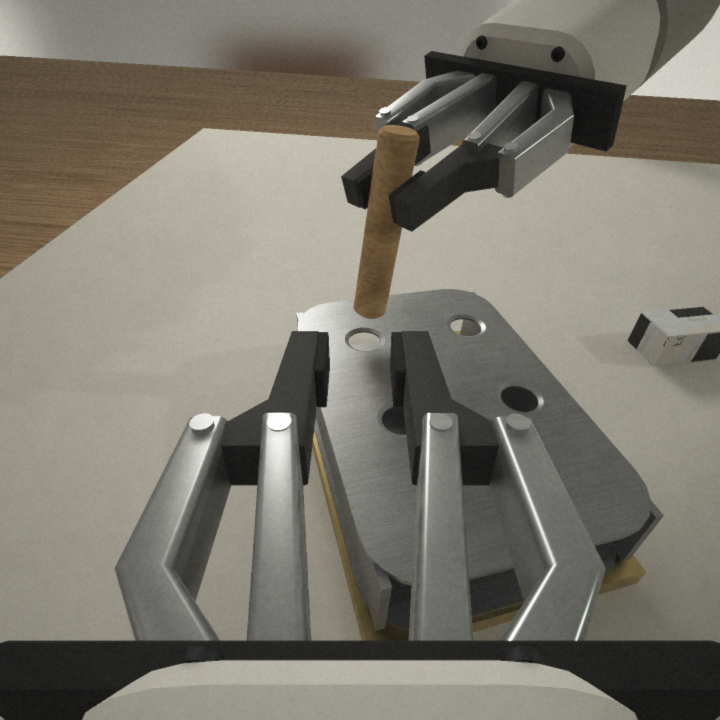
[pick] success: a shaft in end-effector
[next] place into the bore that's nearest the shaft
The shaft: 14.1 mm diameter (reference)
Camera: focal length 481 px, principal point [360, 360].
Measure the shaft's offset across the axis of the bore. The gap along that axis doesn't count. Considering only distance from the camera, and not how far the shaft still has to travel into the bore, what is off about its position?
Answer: It is too far from the camera
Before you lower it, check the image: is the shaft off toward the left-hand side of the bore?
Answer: No
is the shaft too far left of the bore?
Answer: no
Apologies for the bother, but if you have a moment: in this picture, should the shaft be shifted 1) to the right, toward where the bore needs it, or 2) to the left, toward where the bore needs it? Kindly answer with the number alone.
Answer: 2
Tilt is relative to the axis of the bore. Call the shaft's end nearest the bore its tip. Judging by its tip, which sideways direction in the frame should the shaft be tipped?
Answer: Right
